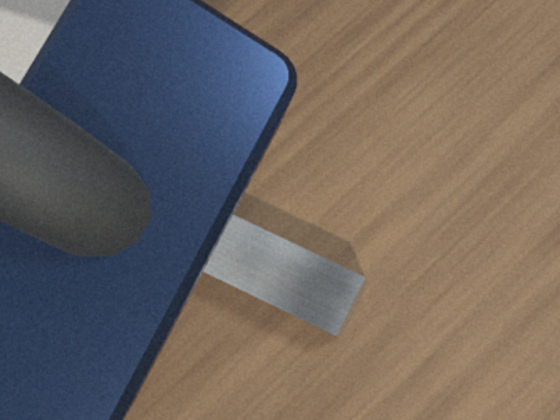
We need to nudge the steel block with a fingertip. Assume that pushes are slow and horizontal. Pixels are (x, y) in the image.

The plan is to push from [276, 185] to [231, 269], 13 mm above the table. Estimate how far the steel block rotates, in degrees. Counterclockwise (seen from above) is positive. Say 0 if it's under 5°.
32
